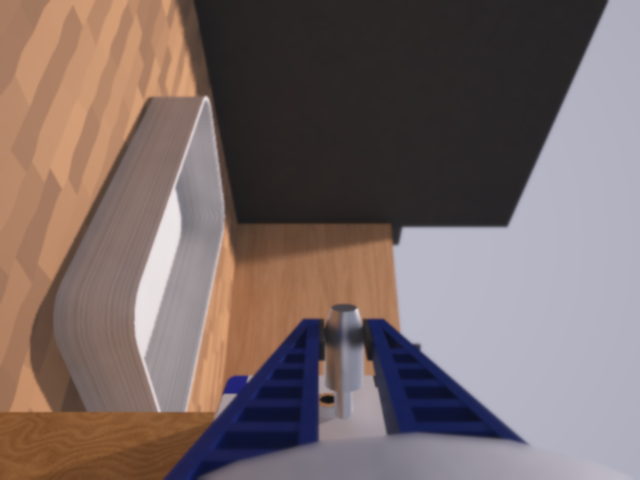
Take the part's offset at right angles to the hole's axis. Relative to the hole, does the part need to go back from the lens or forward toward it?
Back from the lens, 11.2 mm.
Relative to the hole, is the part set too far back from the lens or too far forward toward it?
Too far forward toward the lens, 11.2 mm.
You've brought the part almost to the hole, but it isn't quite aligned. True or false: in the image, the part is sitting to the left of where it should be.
False
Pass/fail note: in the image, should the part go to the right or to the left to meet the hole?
To the left
